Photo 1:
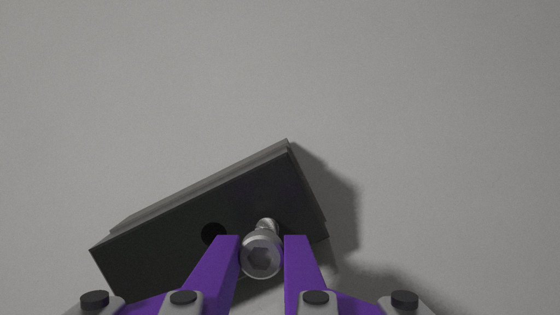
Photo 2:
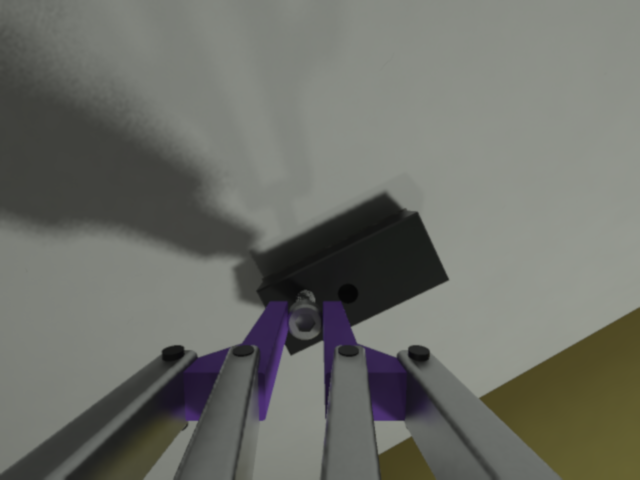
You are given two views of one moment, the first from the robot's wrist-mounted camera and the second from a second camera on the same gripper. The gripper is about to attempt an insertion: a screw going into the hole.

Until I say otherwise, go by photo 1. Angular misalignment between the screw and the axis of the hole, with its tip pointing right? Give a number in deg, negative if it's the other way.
2

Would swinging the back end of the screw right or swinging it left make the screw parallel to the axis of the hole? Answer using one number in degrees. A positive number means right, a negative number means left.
2

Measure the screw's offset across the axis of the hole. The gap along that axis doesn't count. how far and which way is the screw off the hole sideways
16 mm right

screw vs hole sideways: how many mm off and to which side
16 mm, right

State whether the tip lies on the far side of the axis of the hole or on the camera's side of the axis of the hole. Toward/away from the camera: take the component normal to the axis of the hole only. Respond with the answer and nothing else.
camera's side

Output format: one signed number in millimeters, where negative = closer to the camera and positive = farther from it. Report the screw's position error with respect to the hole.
-8
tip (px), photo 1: [267, 228]
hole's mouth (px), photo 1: [213, 234]
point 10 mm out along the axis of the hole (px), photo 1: [208, 245]
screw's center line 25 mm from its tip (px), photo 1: [260, 256]
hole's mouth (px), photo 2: [348, 293]
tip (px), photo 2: [305, 299]
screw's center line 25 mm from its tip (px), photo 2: [305, 321]
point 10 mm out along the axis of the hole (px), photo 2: [350, 300]
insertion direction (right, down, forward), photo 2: [0.00, -0.11, 0.99]
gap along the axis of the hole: 0 mm
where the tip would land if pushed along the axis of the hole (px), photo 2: [305, 299]
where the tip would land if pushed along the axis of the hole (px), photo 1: [267, 228]

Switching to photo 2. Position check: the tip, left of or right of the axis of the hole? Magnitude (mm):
left, 18 mm

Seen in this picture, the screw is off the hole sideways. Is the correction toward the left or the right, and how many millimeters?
Toward the right, 18 mm

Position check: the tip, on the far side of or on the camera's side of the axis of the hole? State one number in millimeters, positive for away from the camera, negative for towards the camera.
1
